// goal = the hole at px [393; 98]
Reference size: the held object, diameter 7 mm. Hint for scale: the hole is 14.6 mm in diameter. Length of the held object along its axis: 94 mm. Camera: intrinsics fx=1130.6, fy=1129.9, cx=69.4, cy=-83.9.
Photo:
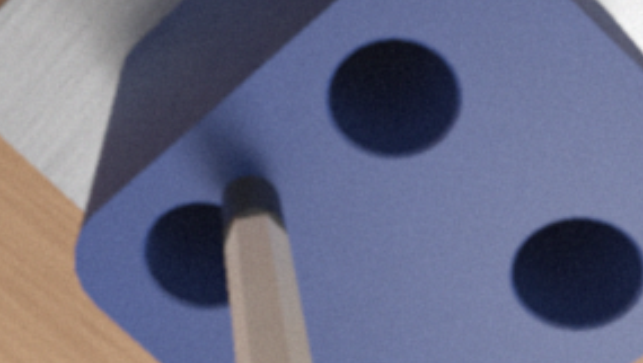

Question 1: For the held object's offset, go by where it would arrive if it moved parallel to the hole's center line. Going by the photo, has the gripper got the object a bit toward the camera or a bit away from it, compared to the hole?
A bit away from the camera, 10.3 mm.
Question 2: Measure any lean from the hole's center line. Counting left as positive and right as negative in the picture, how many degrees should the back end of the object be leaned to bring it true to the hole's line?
4°
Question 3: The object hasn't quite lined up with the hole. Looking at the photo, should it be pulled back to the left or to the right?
It should be pulled back to the right.
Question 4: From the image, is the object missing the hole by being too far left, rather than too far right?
Yes
